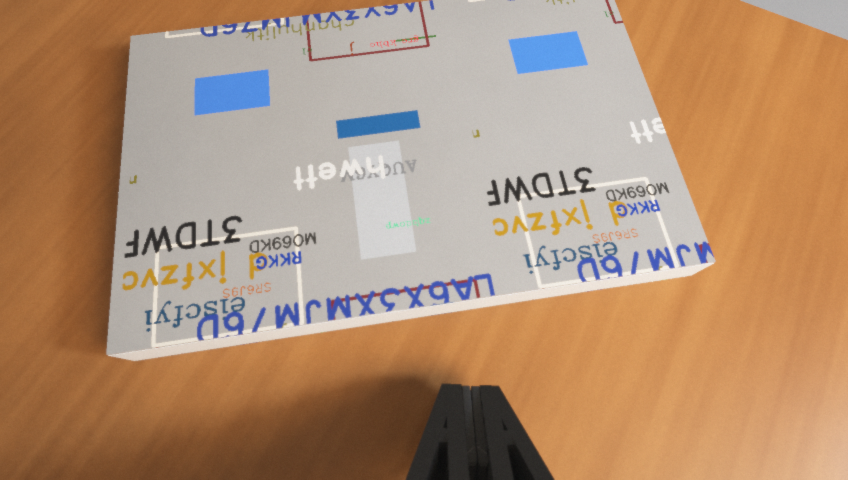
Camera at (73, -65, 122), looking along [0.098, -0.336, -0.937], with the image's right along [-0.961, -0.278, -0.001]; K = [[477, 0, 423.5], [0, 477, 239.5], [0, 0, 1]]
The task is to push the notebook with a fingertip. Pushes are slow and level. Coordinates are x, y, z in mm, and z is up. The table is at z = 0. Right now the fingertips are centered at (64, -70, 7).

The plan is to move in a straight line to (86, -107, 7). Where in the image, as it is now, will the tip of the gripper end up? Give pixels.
(420, 235)

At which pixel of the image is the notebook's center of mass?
(396, 150)

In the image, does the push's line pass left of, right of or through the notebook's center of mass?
Through it

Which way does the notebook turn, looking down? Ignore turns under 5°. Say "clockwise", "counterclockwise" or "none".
none

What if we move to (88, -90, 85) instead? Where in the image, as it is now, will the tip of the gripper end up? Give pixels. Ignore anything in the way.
(342, 92)

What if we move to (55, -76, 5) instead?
(511, 391)
